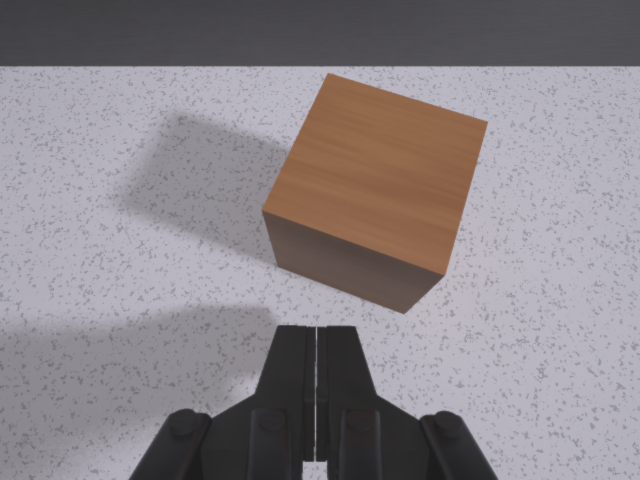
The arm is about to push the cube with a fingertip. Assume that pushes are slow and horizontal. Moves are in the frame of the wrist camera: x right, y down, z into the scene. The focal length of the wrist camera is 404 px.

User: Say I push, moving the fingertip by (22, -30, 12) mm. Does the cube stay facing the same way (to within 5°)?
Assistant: No.

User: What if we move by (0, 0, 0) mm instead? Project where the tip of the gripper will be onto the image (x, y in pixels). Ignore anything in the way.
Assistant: (315, 351)

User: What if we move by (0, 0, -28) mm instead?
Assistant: (314, 390)
